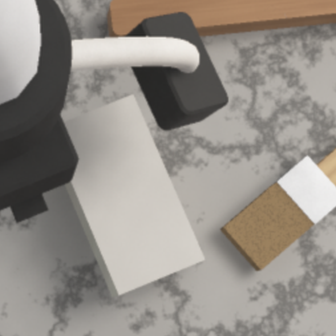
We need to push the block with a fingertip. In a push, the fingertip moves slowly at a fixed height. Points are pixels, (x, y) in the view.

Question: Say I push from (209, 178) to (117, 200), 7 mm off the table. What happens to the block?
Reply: It slides along with almost no turn.
